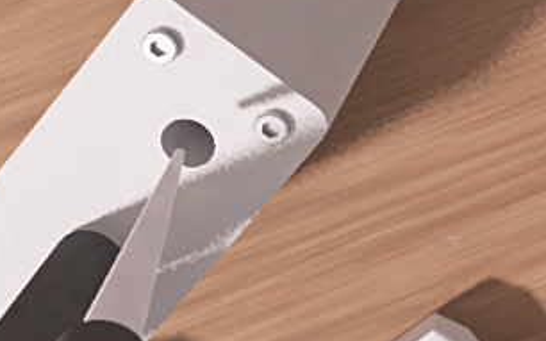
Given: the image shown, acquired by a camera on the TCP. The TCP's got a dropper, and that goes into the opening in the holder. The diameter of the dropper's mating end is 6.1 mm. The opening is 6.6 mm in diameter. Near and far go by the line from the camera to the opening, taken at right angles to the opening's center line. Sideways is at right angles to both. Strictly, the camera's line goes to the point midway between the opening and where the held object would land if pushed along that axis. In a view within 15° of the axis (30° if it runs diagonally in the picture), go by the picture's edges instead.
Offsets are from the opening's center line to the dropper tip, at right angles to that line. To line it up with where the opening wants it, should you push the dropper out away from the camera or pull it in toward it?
Push out
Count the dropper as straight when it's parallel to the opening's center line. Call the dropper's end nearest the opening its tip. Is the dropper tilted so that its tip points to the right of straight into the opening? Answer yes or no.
no
